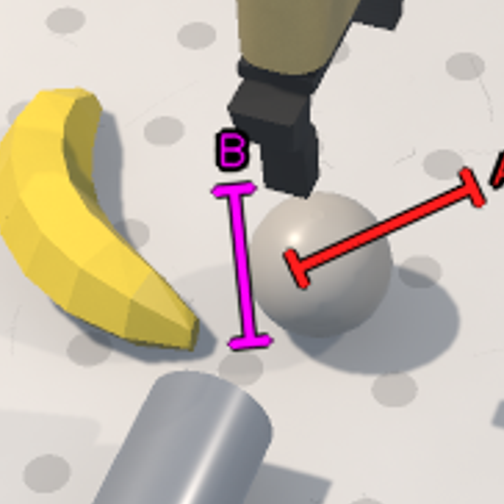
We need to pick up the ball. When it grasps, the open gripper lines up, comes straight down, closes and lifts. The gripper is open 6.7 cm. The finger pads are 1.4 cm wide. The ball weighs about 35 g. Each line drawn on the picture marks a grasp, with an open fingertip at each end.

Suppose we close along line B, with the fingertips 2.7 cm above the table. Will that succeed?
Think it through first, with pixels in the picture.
Open fingertips: (233, 189) and (250, 342)
Way in: clear.
The fingers overlap it by 1.2 cm from their tips.
They meet a corner or a slope.
That's too steep for friction to hold.
Answer: No
